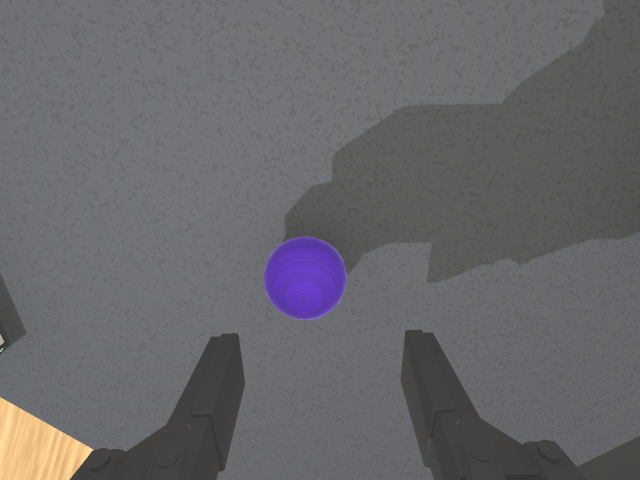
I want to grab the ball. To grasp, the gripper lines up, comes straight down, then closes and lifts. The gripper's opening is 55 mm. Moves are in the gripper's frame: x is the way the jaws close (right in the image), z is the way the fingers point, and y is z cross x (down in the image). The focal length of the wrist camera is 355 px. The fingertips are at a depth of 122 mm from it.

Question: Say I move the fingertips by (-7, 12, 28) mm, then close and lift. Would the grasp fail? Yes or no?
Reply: Yes

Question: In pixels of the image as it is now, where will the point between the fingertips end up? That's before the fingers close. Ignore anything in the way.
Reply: (304, 333)

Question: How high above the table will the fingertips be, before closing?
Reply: 20 mm
